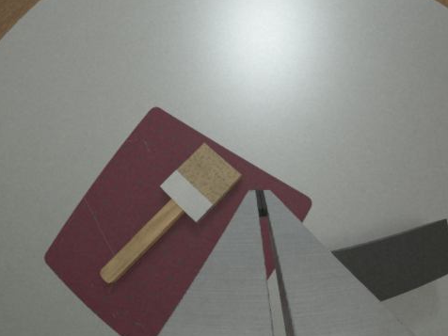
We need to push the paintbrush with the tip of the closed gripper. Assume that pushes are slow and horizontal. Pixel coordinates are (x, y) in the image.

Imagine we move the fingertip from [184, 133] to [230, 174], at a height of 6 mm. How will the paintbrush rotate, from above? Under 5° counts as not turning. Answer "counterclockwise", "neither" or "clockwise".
clockwise
